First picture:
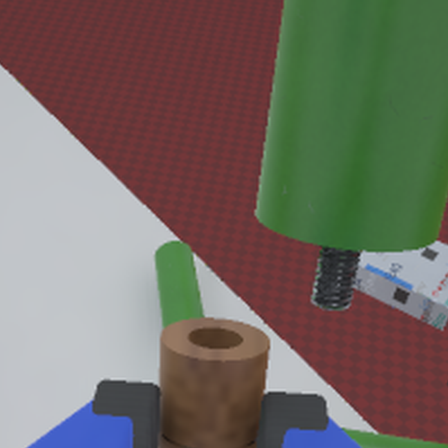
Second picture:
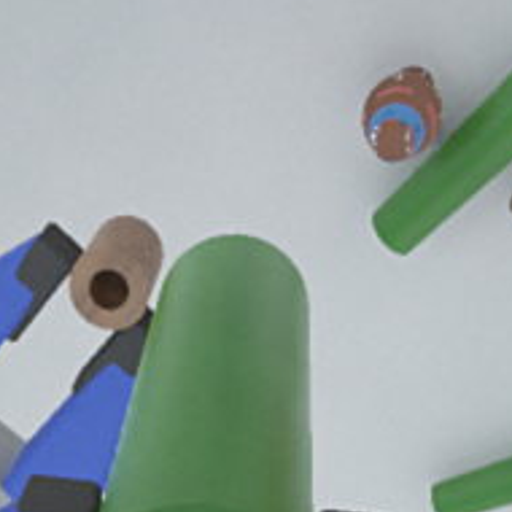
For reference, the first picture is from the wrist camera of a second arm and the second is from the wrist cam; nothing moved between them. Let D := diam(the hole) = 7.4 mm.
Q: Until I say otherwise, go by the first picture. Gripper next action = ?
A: Move the held leg 15.4 mm left and 16.7 mm towards the camera. Then guide it straight in.
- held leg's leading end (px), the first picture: (330,303)
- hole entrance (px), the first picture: (215,338)
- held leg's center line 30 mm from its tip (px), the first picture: (372,79)
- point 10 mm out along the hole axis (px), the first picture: (220,263)
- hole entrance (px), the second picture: (108,290)
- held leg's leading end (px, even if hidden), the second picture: (235,288)
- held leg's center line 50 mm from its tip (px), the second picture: (220,412)
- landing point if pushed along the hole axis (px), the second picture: (235,288)
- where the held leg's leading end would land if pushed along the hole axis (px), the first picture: (330,305)
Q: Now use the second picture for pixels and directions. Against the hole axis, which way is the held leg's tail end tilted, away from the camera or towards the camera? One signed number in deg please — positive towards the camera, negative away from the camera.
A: -2
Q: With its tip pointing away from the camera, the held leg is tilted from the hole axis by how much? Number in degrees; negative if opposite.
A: -2
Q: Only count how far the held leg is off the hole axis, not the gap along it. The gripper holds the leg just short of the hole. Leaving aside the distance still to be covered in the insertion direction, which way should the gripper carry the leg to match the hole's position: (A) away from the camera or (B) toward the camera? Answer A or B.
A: A
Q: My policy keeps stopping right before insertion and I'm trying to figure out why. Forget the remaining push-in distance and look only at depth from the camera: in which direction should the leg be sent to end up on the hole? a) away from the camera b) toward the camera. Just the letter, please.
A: a
